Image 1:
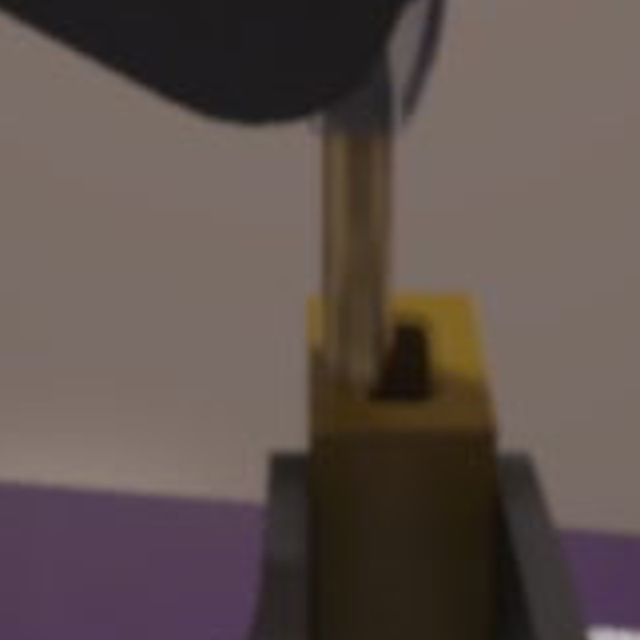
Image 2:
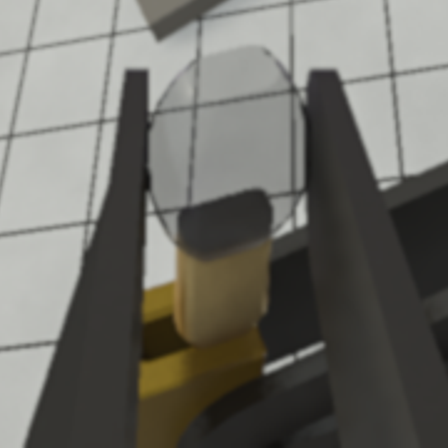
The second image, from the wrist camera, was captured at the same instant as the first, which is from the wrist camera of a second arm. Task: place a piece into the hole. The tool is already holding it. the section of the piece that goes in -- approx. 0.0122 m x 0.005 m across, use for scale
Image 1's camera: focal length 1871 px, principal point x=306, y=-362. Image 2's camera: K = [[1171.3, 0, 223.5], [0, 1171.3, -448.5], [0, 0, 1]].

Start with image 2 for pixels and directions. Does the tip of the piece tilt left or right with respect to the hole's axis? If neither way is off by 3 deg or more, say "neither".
neither

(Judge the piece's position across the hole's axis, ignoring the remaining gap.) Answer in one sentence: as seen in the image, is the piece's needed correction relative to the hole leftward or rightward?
Its needed correction is leftward.

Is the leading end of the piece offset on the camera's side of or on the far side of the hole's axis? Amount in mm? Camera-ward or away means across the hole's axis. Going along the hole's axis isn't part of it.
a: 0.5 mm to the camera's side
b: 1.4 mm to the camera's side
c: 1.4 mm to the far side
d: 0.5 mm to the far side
b

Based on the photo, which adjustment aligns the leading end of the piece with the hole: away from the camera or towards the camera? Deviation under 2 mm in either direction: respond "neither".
neither

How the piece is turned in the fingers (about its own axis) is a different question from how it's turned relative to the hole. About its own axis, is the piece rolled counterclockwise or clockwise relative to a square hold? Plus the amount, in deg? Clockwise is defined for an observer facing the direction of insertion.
17.8 deg counterclockwise
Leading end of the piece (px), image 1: x=356, y=363
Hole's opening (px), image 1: x=397, y=355
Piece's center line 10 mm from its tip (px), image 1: x=356, y=237
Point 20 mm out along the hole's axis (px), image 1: x=398, y=108
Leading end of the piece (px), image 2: x=219, y=331
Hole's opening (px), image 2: x=177, y=328
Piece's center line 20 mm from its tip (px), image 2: x=224, y=228
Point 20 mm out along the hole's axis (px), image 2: x=180, y=227
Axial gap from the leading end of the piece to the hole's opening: 2.0 mm
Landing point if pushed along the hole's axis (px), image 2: x=219, y=340
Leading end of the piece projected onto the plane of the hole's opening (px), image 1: x=356, y=388
